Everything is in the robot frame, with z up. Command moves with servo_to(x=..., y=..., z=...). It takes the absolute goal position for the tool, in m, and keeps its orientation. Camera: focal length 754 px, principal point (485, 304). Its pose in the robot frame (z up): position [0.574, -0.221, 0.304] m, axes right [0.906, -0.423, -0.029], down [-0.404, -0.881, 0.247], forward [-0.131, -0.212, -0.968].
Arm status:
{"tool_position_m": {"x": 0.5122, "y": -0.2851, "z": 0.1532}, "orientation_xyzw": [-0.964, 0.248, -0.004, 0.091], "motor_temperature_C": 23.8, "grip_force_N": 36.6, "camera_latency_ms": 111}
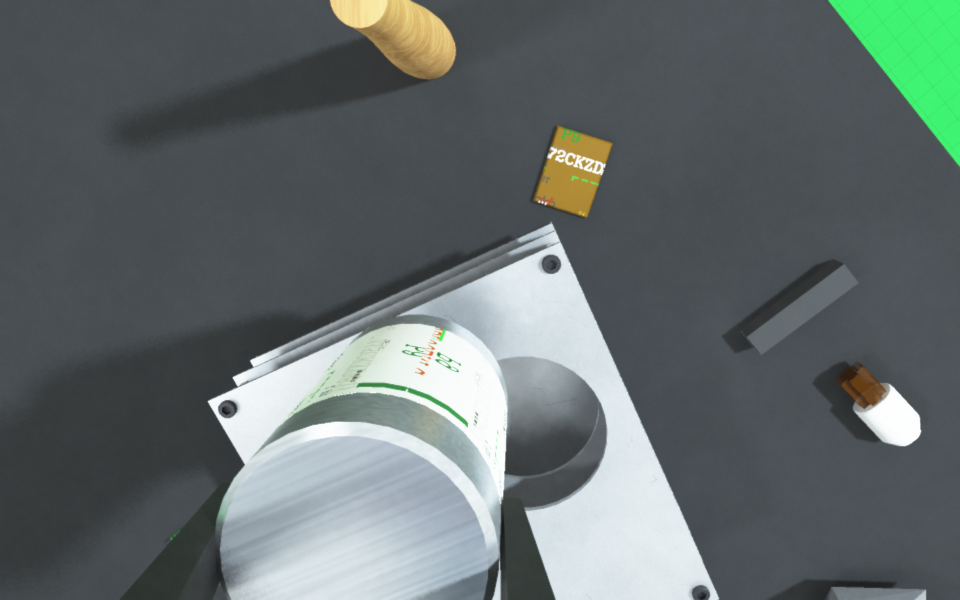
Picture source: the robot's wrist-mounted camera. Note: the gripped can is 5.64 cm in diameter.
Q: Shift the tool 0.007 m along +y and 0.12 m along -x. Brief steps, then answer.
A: Now at {"x": 0.5122, "y": -0.2851, "z": 0.1532}
Move by {"x": -0.1200, "y": 0.0070, "z": 0.0000}
x: 0.5122 - 0.1200 = 0.3922
y: -0.2851 + 0.0070 = -0.2781
z: 0.1532 + 0.0000 = 0.1532
=> servo_to(x=0.3922, y=-0.2781, z=0.1532)
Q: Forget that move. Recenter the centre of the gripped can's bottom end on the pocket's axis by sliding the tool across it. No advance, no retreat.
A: servo_to(x=0.5323, y=-0.3229, z=0.1532)
